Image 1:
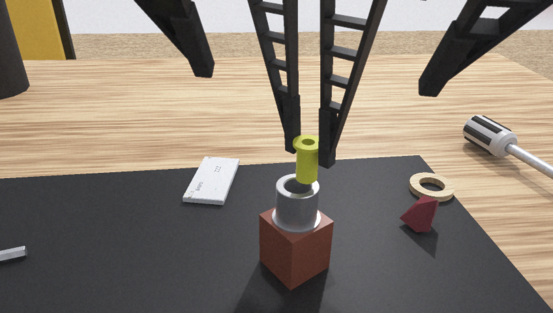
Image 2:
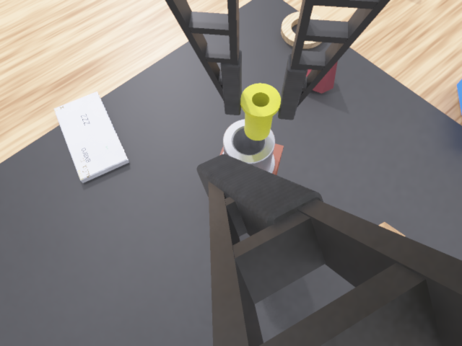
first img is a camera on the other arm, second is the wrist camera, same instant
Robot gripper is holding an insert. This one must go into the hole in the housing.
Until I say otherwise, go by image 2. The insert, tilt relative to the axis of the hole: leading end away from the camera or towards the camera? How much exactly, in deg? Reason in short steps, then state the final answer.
If it were straight, the insert would be seen about 33° from end-on
It's seen about 31° from end-on
Its top leans 33 - 31 = 2° towards the camera, so its leading end points away from the camera
Answer: Away, 2°

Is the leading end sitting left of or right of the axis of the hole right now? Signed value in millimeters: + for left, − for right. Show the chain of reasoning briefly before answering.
Leading end at (257, 129), hole at (248, 140)
Gap along the axis ≈ 5.0 mm
Pushed straight in, it lands at (256, 135)
Its miss has a component of 7.4 px right
Scale that way ≈ 2.06 px/mm
Offset = 7.4 / 2.06 = 3.6 mm
Answer: -3.6

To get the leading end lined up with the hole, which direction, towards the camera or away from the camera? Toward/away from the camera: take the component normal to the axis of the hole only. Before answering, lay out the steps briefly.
Image 2: leading end at (257, 129), hole at (248, 140)
Image 1: leading end at (306, 177), hole at (297, 185)
Let g be the gap along the axis, d the offset away from image 2's camera, and s the offset to the right in image 2
s ≈ 3.6 mm
In image 2 it looks 5.2 mm out along the axis: 0.51 g + 0.86 d - 0.02 s = 5.2
In image 1 it looks 4.4 mm out along the axis: 0.83 g + 0.46 d - 0.33 s = 4.4
Solving: g = 5.0 mm, d = 3.2 mm
Answer: Towards

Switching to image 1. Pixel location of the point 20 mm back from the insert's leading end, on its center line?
(307, 147)

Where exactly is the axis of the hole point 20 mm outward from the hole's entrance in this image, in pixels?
(299, 155)

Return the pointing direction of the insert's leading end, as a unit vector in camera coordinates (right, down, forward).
[-0.01, 0.85, 0.52]

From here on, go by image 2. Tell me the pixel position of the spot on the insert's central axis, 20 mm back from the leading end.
(260, 104)

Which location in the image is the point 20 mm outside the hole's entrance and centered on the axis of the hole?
(250, 116)

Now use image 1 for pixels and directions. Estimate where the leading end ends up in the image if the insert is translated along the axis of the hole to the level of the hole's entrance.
(305, 185)
